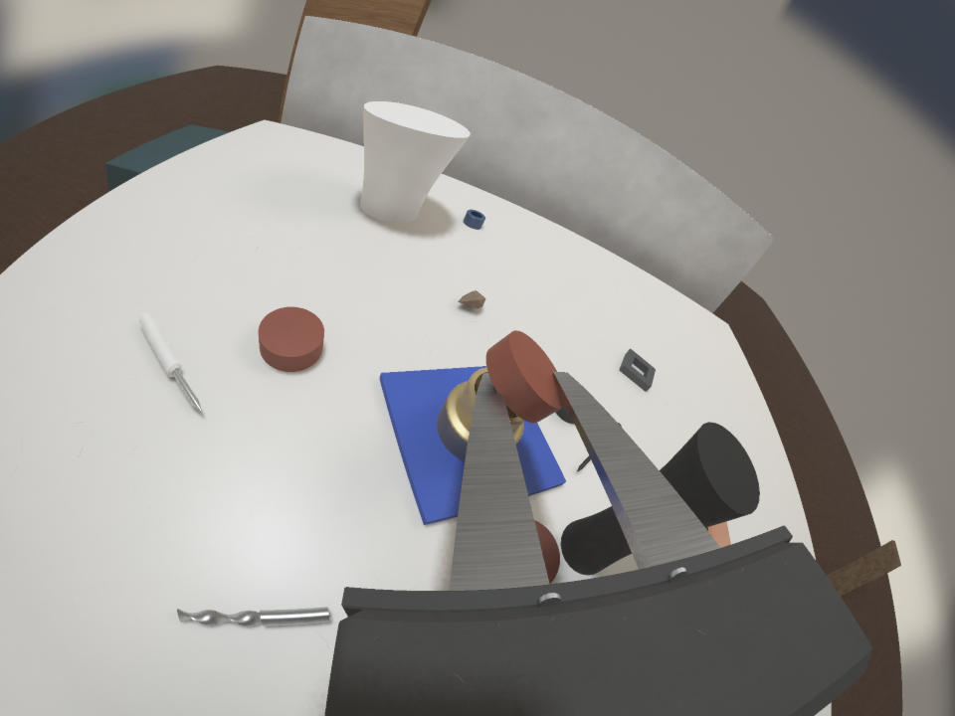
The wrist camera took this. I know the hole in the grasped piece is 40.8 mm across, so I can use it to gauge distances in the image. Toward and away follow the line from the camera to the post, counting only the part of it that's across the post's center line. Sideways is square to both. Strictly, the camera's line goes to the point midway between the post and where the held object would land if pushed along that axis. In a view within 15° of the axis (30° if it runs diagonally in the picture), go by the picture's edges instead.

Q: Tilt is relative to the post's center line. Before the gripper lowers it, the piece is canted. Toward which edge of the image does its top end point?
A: Right
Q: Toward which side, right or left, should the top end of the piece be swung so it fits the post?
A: left
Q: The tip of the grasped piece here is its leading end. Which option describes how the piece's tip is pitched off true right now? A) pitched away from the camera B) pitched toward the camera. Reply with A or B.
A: B
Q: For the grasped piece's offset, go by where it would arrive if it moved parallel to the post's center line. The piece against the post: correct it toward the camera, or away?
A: away
